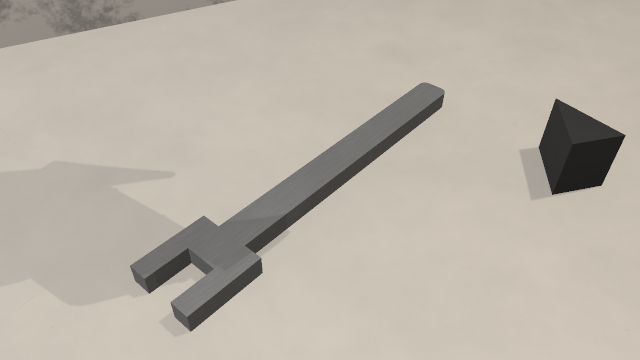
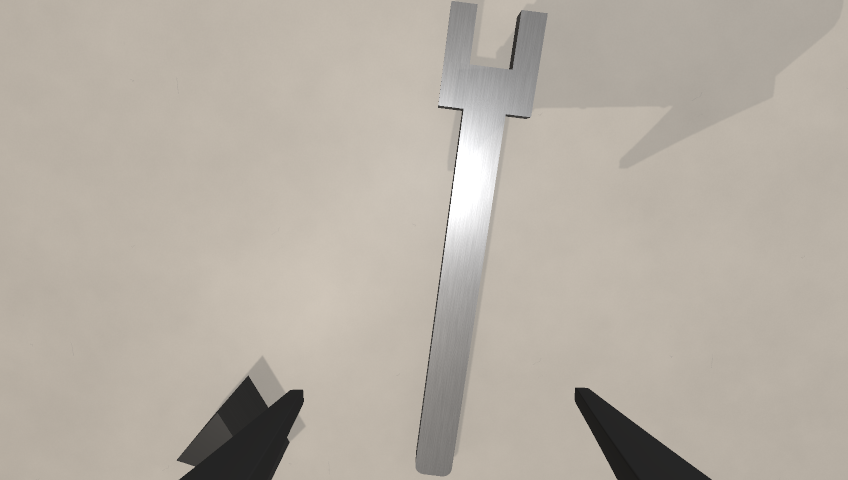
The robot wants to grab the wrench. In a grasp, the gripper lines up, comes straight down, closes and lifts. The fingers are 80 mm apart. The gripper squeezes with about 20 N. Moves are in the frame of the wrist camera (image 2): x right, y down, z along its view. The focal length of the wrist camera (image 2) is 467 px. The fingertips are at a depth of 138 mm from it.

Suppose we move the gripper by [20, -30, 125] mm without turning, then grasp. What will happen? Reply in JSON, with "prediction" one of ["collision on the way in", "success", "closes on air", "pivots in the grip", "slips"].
{"prediction": "closes on air"}
